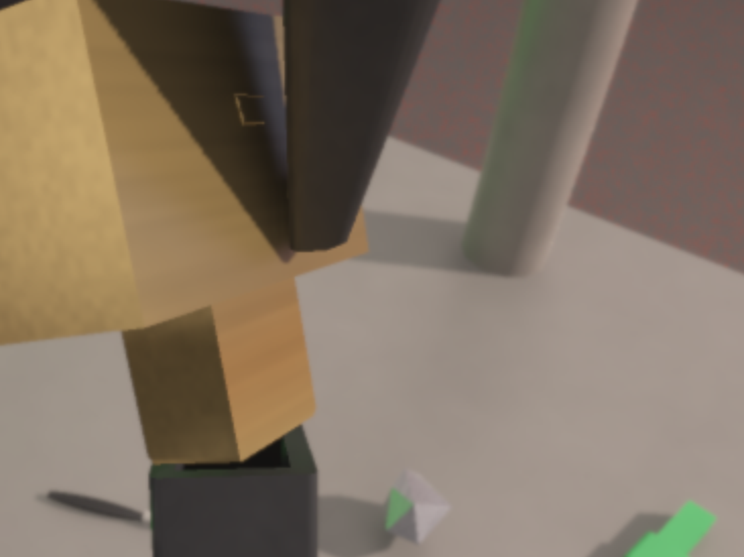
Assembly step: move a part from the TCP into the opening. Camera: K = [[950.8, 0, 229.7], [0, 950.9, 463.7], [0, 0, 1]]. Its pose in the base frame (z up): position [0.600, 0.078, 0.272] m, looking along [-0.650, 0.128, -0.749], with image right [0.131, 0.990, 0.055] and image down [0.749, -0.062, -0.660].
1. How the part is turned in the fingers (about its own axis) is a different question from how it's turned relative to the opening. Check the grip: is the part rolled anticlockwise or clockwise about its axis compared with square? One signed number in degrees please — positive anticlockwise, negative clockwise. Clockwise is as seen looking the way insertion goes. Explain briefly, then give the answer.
Across its leading end, its midline runs from (196, 440) to (279, 437)
Square in the fingers, that would run from (189, 446) to (285, 431)
So it's rolled about 26° clockwise
Answer: -26
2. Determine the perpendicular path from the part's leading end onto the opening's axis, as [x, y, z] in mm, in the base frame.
[-6.2, 0.6, -4.1]
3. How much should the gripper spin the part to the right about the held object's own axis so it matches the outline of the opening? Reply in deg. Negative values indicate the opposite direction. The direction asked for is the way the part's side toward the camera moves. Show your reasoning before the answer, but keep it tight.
Across its leading end, its midline runs from (196, 440) to (279, 437)
Matched to the opening, that would run from (189, 447) to (284, 430)
So it's rolled about 30° to the left
Answer: 30
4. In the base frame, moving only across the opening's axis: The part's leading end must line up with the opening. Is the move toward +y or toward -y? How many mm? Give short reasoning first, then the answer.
Move to the right ≈ -0.5 mm, along [0.12, 0.99, 0.08]
Move away from the viewer ≈ 7.5 mm, along [-0.83, 0.14, -0.54]
y: -0.5 × 0.99 + 7.5 × 0.14 = 0.6 mm
Answer: +y, 0.6 mm
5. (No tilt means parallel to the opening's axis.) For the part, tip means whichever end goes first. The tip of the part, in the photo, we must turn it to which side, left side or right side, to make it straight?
left
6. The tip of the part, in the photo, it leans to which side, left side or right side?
right
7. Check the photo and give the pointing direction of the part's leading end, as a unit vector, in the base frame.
[0.57, 0.15, -0.80]
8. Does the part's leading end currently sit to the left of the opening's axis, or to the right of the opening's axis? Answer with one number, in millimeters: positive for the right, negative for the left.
0.5
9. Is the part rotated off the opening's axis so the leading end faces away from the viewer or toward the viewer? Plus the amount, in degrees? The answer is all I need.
toward, 1°
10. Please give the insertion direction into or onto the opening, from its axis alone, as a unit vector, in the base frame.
[0.55, 0.00, -0.84]
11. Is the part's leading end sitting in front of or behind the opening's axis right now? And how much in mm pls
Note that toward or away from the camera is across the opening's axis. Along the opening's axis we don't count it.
in front, 7.5 mm
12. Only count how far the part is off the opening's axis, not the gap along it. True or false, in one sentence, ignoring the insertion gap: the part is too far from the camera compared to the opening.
False, it is not too far from the camera.
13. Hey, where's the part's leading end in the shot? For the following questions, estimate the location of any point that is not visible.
(236, 439)
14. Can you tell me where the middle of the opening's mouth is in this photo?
(232, 446)
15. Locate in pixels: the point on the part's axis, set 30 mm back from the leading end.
(171, 91)
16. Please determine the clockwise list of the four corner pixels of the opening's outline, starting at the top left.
(182, 429), (281, 426), (290, 467), (174, 470)
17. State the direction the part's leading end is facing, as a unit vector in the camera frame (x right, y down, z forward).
[0.18, 0.95, 0.25]
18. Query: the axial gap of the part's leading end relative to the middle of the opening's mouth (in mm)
2.7 mm
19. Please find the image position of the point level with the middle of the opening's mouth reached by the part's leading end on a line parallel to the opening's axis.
(237, 467)
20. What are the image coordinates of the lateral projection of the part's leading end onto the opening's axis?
(231, 420)
